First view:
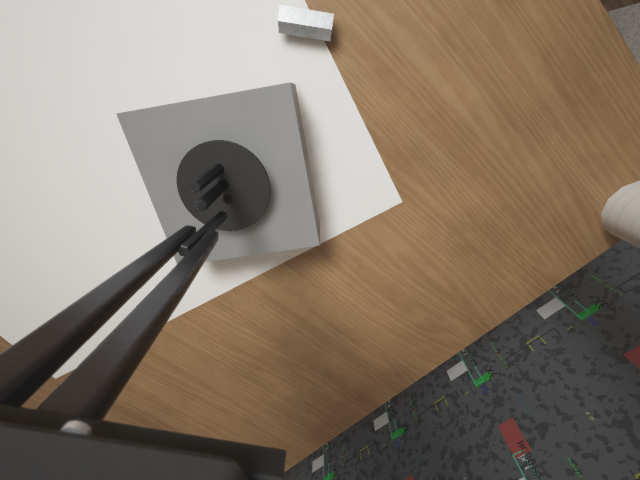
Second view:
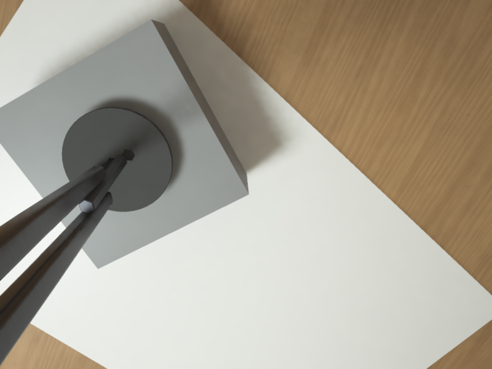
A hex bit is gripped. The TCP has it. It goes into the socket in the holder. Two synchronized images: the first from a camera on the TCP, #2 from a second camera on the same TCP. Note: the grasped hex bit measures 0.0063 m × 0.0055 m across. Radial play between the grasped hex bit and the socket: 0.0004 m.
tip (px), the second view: [121, 160]
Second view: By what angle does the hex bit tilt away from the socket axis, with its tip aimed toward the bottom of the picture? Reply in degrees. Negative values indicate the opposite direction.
-5
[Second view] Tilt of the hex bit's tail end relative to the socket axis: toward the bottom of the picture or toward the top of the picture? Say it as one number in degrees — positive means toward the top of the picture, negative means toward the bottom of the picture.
-5
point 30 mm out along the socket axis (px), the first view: [213, 216]
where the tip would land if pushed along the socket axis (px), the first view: [232, 204]
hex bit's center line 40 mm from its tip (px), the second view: [93, 196]
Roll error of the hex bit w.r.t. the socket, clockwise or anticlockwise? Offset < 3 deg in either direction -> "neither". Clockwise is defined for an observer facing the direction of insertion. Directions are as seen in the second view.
clockwise
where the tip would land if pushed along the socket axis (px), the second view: [131, 149]
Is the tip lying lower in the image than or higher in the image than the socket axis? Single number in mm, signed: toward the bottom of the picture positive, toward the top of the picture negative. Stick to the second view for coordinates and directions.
-3.3
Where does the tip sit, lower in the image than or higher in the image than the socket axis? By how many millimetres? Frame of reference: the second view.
higher, 3.3 mm
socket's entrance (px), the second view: [128, 155]
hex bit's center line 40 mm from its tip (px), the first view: [192, 243]
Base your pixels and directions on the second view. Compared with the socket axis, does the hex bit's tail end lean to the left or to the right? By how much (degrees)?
0 deg
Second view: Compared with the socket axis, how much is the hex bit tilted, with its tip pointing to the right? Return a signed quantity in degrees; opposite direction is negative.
0
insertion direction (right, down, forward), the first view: [0.00, -0.41, 0.91]
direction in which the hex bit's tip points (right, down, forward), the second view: [-0.03, -0.42, 0.91]
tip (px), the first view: [223, 215]
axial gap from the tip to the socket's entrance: 20.9 mm
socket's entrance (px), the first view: [227, 199]
